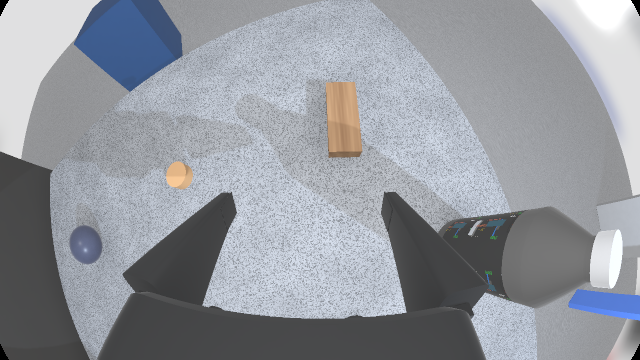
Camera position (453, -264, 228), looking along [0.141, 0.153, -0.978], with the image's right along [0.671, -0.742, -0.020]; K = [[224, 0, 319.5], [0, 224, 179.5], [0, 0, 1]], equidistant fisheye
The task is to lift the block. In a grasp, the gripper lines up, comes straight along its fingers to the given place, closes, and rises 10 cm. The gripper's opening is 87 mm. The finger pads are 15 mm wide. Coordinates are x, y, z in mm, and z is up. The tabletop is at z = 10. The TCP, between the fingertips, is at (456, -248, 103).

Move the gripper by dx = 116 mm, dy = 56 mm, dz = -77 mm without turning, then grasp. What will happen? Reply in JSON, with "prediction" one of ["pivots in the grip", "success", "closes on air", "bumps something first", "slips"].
{"prediction": "success"}

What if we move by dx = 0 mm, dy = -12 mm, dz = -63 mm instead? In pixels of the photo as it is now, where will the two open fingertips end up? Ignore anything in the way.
(271, 219) and (373, 219)

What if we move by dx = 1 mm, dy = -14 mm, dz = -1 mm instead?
(250, 217) and (399, 217)

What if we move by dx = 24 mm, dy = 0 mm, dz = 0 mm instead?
(261, 173) and (406, 172)

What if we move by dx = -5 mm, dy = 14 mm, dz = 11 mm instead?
(207, 190) and (362, 190)

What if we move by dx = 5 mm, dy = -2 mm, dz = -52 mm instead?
(265, 206) and (371, 206)

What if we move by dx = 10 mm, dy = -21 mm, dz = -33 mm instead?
(280, 217) and (400, 215)

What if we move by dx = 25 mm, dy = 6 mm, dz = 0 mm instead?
(256, 165) and (400, 164)
